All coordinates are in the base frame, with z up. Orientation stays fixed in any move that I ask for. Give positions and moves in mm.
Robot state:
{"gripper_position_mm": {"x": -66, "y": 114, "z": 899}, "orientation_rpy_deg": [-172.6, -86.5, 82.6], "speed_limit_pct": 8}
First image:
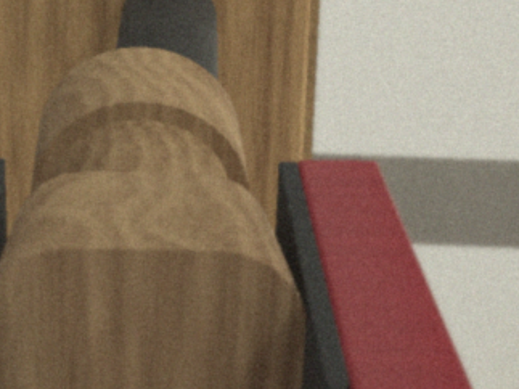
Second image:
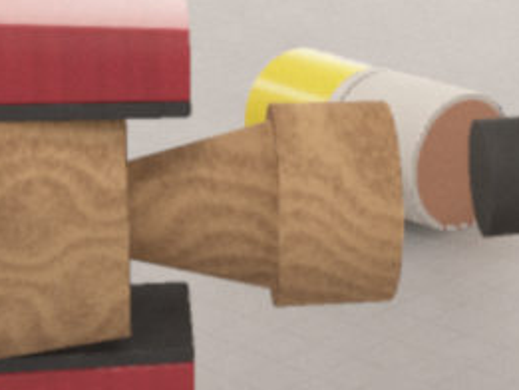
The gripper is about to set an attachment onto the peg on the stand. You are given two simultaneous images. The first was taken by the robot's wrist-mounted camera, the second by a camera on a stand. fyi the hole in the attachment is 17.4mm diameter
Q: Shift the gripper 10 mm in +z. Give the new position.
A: {"x": -66, "y": 114, "z": 909}
